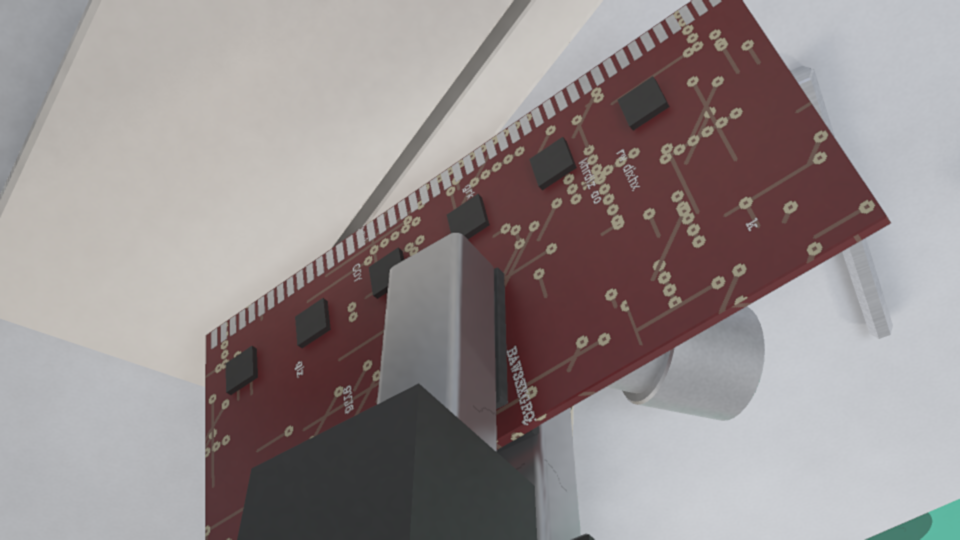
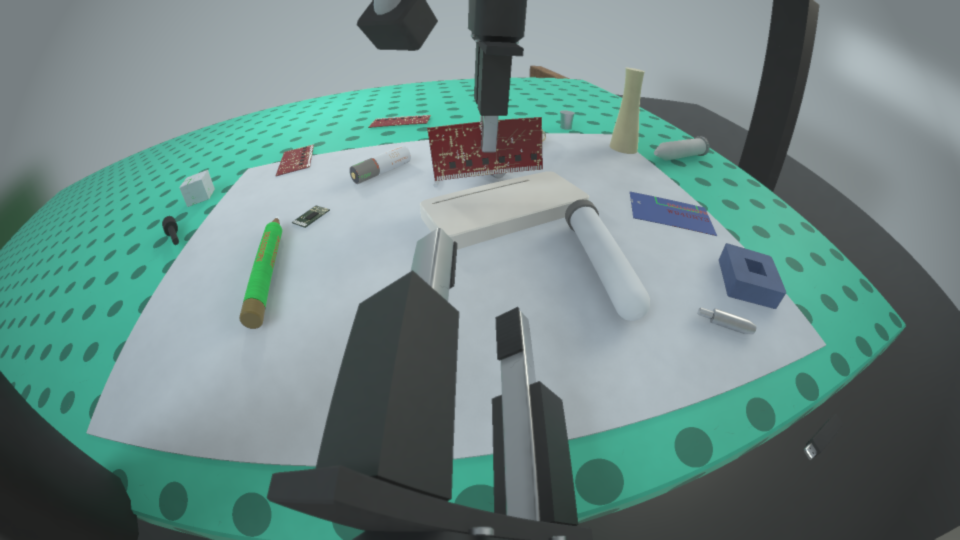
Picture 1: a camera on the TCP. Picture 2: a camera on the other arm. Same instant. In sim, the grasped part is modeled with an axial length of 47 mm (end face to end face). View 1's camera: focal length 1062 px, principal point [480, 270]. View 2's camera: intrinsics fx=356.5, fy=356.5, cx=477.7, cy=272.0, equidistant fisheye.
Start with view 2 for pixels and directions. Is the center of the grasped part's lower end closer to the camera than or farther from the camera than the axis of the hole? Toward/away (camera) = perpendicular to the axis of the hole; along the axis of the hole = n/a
Farther

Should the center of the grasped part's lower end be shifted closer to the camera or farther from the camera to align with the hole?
Closer

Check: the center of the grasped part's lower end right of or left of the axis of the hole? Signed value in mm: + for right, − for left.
5.1

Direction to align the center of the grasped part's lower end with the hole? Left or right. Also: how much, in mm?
Left, 5.1 mm

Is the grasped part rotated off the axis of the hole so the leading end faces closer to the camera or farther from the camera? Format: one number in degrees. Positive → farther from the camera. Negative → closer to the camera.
-5

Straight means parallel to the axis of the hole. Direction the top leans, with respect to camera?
Away from the camera.

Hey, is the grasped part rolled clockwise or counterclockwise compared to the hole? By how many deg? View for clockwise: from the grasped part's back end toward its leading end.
Clockwise, 20°

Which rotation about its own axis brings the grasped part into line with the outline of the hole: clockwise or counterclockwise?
Counterclockwise

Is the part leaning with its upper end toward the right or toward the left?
Its upper end is leaning toward the left.

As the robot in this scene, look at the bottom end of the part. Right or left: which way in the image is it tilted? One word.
right
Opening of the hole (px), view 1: [457, 89]
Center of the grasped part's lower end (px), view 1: [443, 175]
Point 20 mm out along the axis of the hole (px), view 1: [467, 170]
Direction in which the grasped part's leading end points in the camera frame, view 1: [-0.18, -0.70, 0.69]
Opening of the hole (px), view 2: [483, 190]
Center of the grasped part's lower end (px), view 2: [489, 174]
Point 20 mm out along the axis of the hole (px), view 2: [483, 169]
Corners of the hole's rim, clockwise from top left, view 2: [434, 202], [526, 179], [527, 180], [435, 203]
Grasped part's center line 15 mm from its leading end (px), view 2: [488, 158]
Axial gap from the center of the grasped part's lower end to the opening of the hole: 14.2 mm
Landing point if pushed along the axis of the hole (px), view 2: [489, 188]
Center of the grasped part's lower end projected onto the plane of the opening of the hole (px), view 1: [439, 118]

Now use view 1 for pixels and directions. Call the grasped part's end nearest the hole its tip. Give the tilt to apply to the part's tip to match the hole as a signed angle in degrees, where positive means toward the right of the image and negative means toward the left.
+6°

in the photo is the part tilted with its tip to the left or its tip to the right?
left

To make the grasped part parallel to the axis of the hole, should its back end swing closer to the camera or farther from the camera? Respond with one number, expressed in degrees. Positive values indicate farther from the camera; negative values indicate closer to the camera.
-2

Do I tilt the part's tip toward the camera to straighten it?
No.
